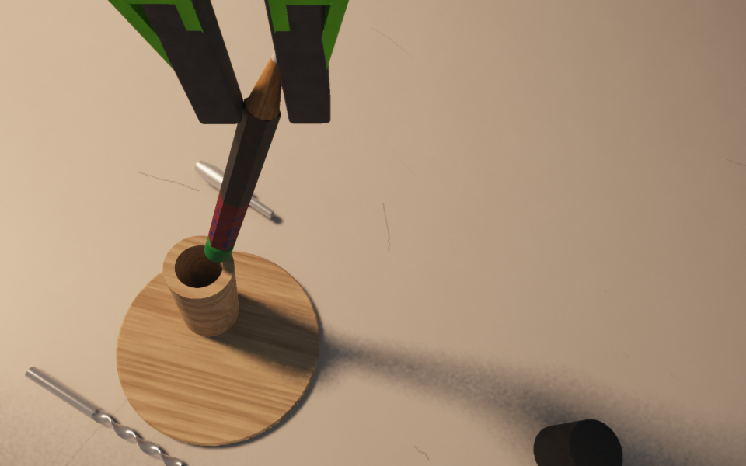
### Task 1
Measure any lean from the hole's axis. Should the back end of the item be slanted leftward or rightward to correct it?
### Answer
It should be slanted leftward.
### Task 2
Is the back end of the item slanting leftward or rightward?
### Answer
It slants rightward.
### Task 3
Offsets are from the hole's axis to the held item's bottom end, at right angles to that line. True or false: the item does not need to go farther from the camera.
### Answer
True
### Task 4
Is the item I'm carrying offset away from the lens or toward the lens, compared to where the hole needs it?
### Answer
It's offset away from the lens.
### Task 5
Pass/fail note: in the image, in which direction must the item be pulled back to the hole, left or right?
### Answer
Left
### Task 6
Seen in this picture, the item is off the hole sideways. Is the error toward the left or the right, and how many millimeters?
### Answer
Toward the right, 6.6 mm
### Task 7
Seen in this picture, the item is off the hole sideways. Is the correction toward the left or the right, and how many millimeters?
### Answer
Toward the left, 6.6 mm
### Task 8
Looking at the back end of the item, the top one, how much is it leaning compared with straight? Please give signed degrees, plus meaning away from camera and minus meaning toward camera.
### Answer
+1.7°
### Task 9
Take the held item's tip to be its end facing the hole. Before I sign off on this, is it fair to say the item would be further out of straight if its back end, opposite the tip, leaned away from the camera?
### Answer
Yes
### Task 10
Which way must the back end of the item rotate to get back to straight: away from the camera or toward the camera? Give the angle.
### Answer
Toward the camera, 1.7°
